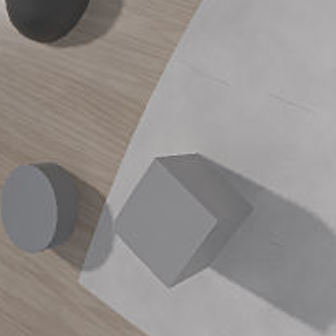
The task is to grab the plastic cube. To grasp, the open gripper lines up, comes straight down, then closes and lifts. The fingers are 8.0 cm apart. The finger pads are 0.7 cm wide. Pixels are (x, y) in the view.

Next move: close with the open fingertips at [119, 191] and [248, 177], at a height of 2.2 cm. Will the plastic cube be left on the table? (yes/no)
yes
